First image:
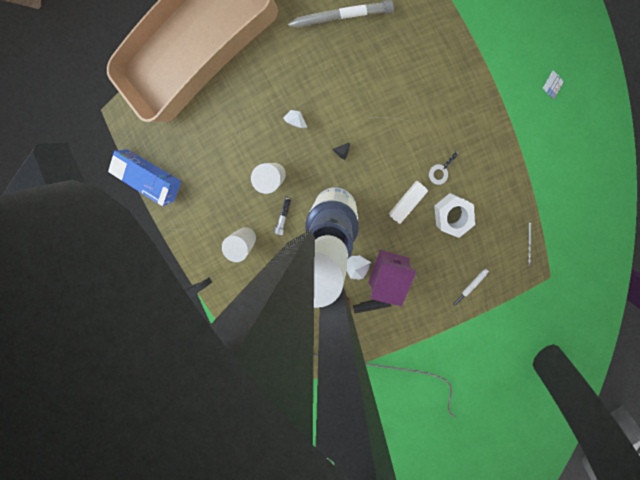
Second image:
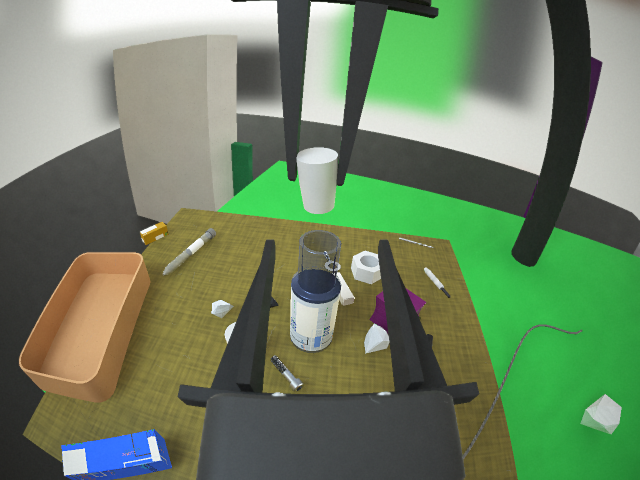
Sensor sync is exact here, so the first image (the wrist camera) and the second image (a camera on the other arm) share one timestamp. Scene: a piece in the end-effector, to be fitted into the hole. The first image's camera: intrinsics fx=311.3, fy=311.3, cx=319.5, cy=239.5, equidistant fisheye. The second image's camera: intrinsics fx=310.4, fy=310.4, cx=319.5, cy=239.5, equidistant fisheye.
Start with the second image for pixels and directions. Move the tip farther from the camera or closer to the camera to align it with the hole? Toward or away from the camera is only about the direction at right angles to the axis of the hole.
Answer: closer
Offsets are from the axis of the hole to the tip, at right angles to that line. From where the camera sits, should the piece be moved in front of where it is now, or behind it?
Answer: in front
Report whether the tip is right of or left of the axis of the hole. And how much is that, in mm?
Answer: 3.6 mm left
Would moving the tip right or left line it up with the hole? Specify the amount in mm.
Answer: 3.6 mm right
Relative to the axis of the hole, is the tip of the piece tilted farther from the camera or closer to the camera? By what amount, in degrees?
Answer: 4° farther
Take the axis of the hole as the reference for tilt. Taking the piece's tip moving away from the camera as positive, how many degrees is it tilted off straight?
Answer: 4°
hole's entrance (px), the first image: (328, 245)
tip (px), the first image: (328, 254)
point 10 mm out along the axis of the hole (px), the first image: (327, 250)
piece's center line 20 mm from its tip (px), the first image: (321, 265)
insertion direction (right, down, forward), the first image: [0.08, -0.31, 0.95]
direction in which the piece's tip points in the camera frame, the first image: [0.20, -0.25, 0.95]
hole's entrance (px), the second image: (320, 241)
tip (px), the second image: (319, 205)
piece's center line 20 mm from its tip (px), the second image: (318, 181)
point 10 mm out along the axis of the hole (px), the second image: (321, 230)
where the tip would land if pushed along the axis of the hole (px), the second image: (316, 238)
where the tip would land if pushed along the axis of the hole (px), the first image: (331, 238)
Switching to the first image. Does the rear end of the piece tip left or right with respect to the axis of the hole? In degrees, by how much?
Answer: 7° left
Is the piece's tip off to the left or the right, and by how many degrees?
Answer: The right, 7°
